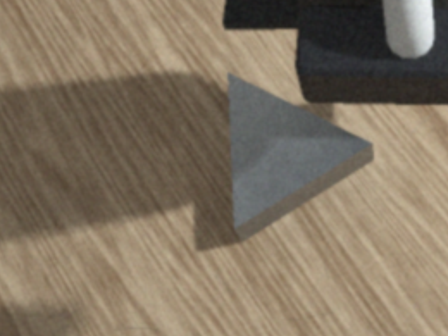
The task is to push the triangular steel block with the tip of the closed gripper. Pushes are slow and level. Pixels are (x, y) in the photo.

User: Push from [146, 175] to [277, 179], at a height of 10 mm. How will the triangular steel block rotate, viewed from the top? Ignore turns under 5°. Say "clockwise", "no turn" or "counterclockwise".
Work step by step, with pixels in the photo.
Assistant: In the photo, it goes mostly right.
The center of mass is at [280, 153].
The push's line passes below the center of mass.
Pushing right, below the center of mass, turns it counterclockwise.
Answer: counterclockwise
